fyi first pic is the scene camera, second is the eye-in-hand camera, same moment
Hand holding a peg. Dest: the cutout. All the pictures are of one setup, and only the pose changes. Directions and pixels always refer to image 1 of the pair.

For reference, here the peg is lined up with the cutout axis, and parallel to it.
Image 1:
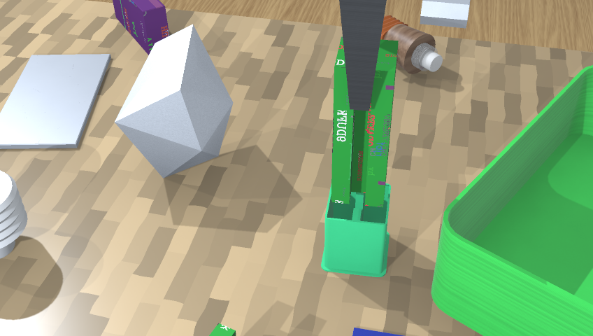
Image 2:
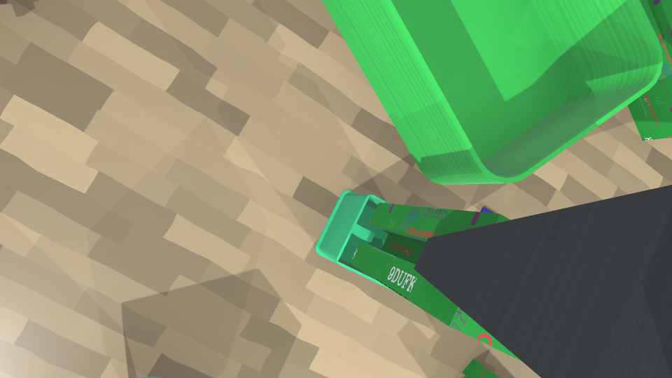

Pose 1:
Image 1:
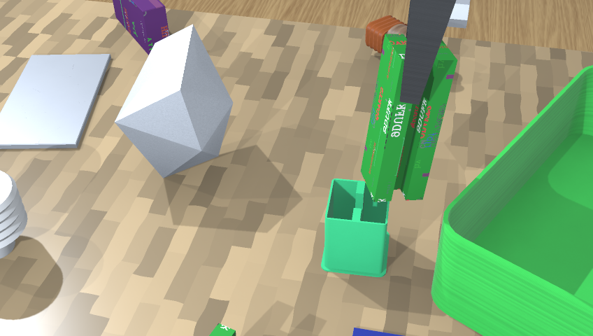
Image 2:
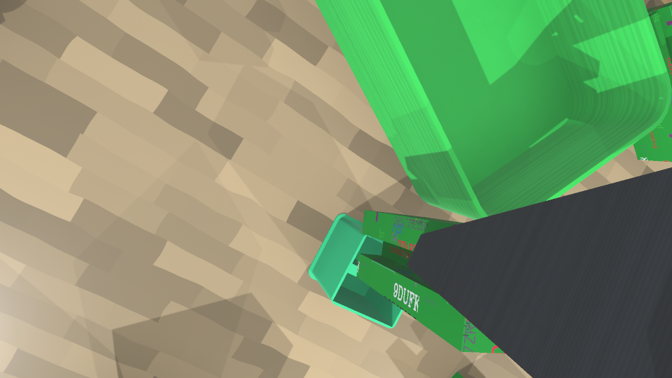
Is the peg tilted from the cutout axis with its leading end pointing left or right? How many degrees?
5° left

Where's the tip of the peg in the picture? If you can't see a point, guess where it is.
x=391, y=185
